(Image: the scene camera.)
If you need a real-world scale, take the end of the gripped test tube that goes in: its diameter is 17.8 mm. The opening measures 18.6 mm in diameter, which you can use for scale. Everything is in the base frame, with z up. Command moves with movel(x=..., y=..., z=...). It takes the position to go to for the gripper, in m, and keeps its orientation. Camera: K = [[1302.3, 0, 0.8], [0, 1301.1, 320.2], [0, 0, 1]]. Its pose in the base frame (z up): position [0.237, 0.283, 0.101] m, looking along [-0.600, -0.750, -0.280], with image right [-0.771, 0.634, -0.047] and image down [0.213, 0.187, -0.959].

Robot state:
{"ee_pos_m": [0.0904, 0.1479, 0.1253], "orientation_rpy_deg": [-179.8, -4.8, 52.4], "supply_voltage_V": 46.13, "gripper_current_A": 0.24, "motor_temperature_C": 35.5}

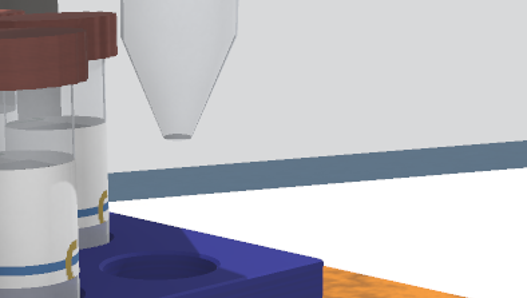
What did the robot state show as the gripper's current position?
[0.0904, 0.1479, 0.1253]
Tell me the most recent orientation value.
[-179.8, -4.8, 52.4]
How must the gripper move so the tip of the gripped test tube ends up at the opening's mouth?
movel(x=0.0923, y=0.1454, z=0.1045)
